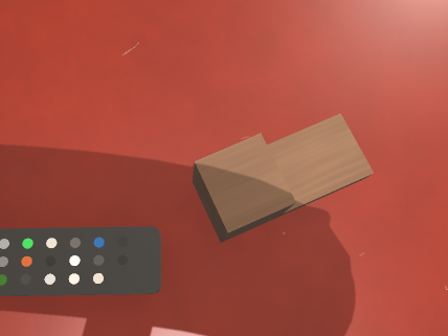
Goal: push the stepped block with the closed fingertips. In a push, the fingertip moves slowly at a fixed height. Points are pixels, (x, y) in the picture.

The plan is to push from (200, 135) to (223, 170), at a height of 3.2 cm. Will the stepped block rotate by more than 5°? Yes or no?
Yes
